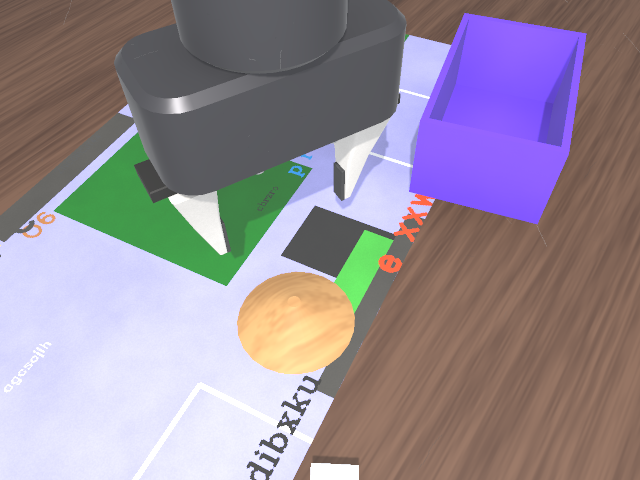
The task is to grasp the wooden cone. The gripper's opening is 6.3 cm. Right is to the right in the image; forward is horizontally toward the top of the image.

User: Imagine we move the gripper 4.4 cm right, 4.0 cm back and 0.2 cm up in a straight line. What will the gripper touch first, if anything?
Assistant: Nothing
